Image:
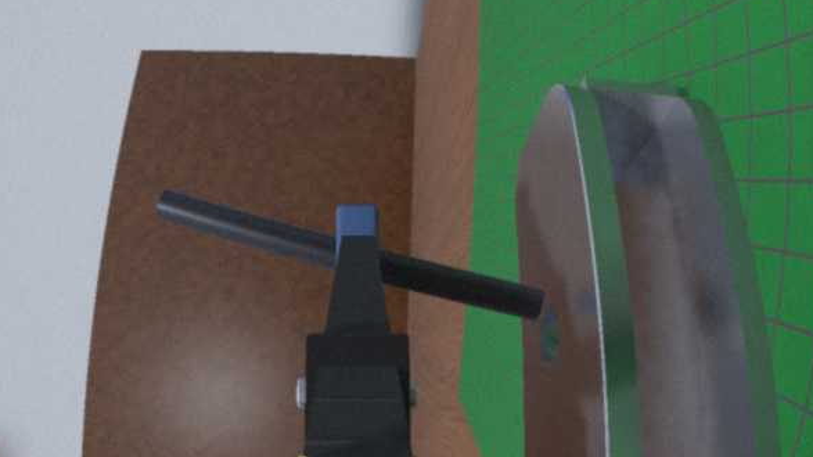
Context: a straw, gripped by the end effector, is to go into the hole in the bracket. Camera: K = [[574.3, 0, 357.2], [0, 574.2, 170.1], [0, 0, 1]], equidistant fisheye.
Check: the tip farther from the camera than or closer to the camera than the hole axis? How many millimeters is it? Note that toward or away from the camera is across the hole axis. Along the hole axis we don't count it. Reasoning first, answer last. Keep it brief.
Tip at (538, 304), hole at (548, 336)
Gap along the axis ≈ 4.6 mm
Pushed straight in, it lands at (559, 304)
Its miss has a component of 9.9 px closer to the camera
Scale that way ≈ 1.52 px/mm
Offset = 9.9 / 1.52 = 6.5 mm
Answer: Closer, 6.5 mm
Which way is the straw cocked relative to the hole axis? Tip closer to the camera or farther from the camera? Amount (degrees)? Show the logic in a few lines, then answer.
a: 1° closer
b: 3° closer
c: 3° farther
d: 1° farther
If it were straight, the straw would be seen about 73° from end-on
It's seen about 76° from end-on
Its rear end leans 76 - 73 = 3° farther from the camera, so its tip points closer to the camera
Answer: b
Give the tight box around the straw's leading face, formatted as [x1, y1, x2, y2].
[533, 288, 544, 320]
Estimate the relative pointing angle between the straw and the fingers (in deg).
106°
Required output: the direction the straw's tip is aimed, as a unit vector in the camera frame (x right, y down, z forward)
[0.96, 0.24, -0.12]
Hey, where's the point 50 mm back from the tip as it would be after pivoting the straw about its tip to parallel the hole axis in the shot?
(288, 294)
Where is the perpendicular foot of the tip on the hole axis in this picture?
(528, 336)
